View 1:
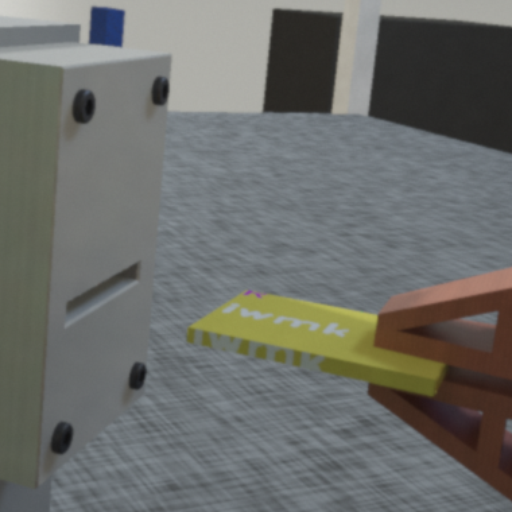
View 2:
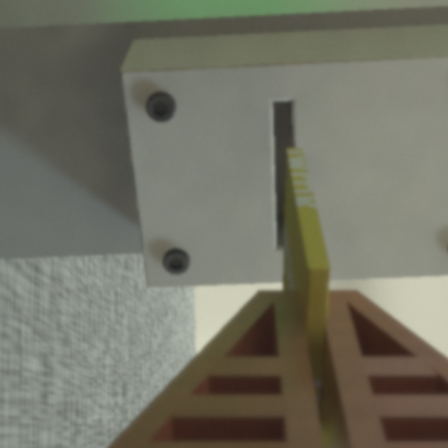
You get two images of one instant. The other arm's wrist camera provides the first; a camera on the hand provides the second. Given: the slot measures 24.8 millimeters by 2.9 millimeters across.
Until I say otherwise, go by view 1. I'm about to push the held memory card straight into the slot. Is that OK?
No. Roll the held memory card 3° counterclockwise, as seen from its rear end. Then guide it straight in.
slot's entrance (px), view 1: (105, 291)
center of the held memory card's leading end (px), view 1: (217, 314)
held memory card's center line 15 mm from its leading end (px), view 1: (321, 335)
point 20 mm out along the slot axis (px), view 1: (234, 318)
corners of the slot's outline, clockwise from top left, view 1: (67, 304), (140, 262), (138, 280), (66, 324)
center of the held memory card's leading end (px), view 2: (291, 230)
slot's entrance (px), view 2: (284, 178)
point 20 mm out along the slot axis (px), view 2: (291, 239)
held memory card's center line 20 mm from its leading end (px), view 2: (303, 307)
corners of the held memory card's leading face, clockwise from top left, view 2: (286, 147), (302, 147), (296, 304), (281, 304)
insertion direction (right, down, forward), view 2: [0.00, -0.50, 0.87]
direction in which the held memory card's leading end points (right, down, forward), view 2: [-0.01, -0.48, 0.88]
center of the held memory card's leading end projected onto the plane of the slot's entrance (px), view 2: (284, 178)
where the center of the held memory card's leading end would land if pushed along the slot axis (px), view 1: (105, 290)
